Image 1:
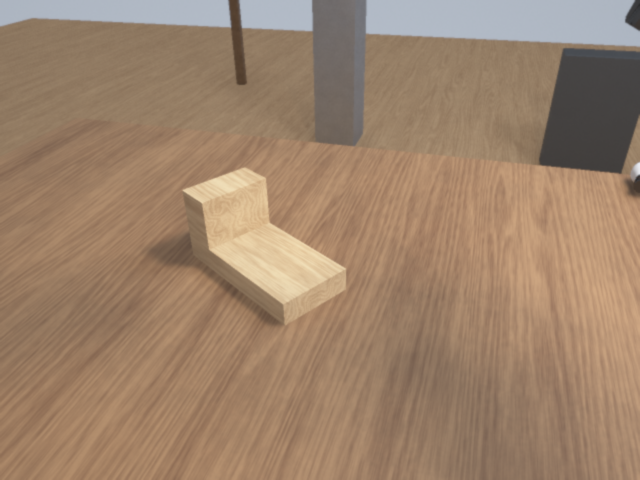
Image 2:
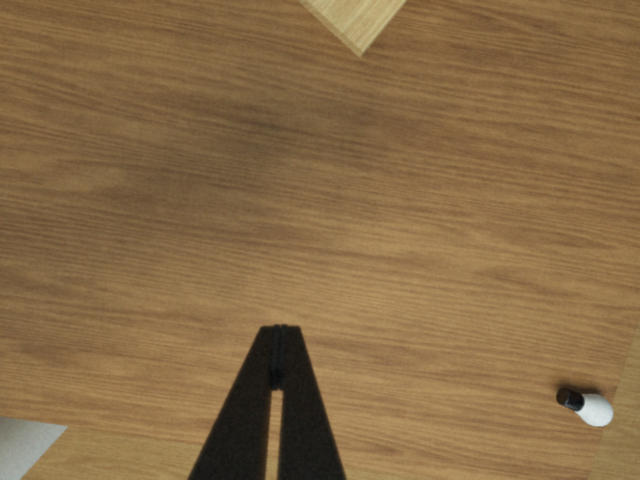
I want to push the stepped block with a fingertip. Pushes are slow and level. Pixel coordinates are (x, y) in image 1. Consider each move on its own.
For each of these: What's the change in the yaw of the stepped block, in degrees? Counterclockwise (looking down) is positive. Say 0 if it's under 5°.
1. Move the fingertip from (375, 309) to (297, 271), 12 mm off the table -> 0
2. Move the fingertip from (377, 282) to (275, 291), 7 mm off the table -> -24
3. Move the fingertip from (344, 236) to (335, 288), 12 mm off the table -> -13
